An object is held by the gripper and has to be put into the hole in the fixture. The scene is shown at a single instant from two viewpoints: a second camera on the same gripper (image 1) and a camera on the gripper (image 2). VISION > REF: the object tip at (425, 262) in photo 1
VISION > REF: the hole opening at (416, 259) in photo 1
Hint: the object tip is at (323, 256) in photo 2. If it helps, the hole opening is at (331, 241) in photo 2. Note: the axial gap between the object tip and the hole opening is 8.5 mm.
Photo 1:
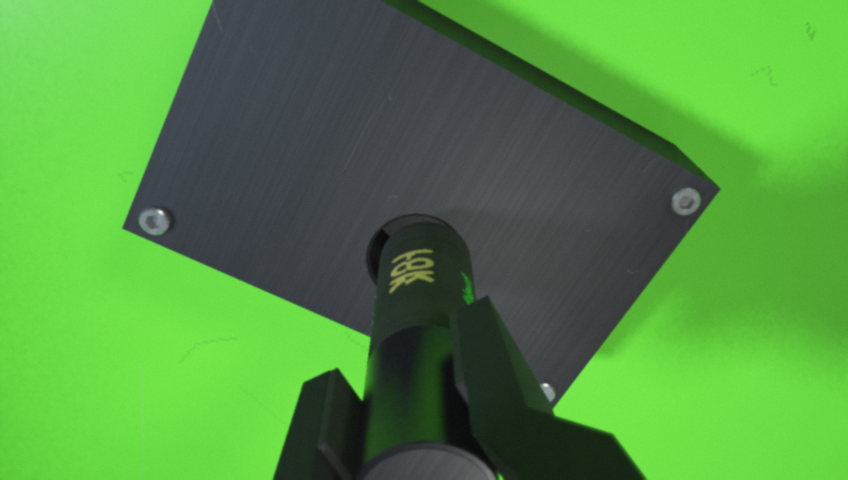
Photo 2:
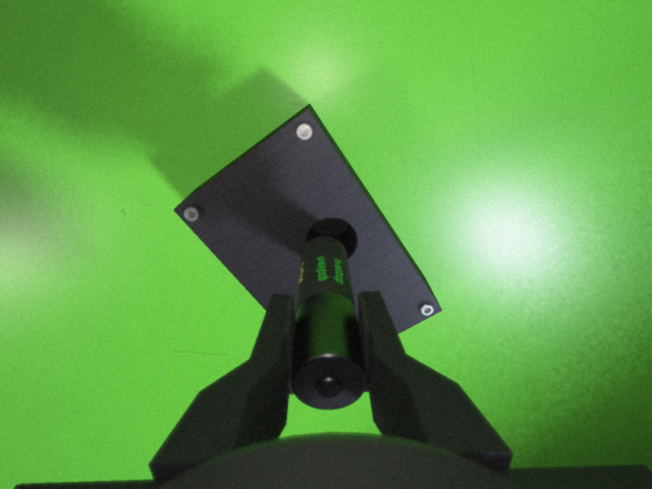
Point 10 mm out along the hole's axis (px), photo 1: (416, 282)
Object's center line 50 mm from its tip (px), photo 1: (426, 422)
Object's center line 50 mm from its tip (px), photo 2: (327, 342)
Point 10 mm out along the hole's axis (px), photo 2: (332, 252)
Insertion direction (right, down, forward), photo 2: [-0.01, -0.42, 0.91]
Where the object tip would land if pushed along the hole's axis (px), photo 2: (323, 247)
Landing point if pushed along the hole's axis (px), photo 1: (424, 243)
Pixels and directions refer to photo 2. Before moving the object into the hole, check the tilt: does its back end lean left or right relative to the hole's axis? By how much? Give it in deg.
Right, 0.4 degrees
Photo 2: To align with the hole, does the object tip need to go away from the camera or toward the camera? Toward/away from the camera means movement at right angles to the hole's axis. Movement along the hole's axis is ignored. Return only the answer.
Toward
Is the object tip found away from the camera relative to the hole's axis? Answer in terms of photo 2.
Yes
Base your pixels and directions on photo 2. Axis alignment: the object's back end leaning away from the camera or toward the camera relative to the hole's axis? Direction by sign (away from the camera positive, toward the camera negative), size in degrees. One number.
1.5
